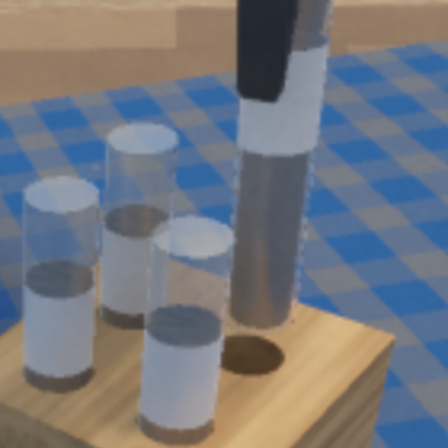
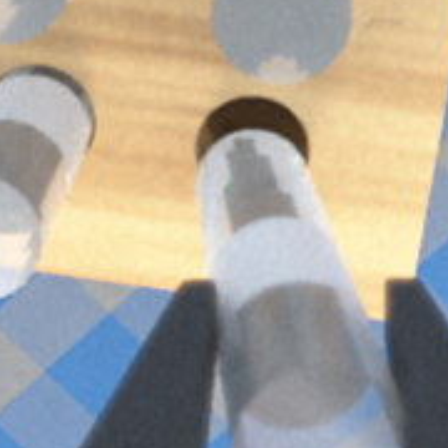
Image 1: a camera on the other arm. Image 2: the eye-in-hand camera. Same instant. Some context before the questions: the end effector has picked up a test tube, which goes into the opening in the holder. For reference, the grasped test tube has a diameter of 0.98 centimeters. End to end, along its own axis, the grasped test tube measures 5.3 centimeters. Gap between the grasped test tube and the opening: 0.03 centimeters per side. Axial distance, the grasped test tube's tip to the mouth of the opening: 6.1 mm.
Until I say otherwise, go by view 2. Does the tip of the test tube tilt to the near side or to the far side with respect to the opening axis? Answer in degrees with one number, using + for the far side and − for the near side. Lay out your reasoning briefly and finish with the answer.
If it were straight, the test tube would be seen about 19° from end-on
It's seen about 16° from end-on
Its tail end leans 19 - 16 = 3° to the near side, so its tip points to the far side
=> 3
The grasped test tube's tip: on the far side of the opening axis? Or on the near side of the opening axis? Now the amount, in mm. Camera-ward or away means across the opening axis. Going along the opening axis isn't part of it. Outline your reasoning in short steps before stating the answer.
View 2: tip at (251, 182), opening at (252, 150)
View 1: tip at (257, 321), opening at (246, 354)
Let g be the gap along the axis, d the offset away from view 2's camera, and s the offset to the right in view 2
s ≈ 0.1 mm
In view 2 it looks 2.7 mm out along the axis: 0.31 g + 0.95 d = 2.7
In view 1 it looks 4.9 mm out along the axis: 0.81 g - 0.2 d + 0.54 s = 4.9
Solving: g = 6.2 mm, d = 0.8 mm
=> Far side, 0.8 mm
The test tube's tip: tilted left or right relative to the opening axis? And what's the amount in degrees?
Left, 5°
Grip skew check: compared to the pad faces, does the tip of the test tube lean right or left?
Left
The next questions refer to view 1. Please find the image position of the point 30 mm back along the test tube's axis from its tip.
(279, 118)
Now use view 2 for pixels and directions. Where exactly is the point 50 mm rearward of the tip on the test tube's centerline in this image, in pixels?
(315, 423)
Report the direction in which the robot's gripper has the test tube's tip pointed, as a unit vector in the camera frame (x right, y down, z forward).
[-0.09, -0.23, 0.97]
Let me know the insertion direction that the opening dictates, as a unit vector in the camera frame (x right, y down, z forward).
[0.01, -0.29, 0.96]
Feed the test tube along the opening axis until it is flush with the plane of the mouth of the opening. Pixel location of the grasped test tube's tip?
(253, 160)
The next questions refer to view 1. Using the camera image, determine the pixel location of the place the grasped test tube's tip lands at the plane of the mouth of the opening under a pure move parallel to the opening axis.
(252, 355)
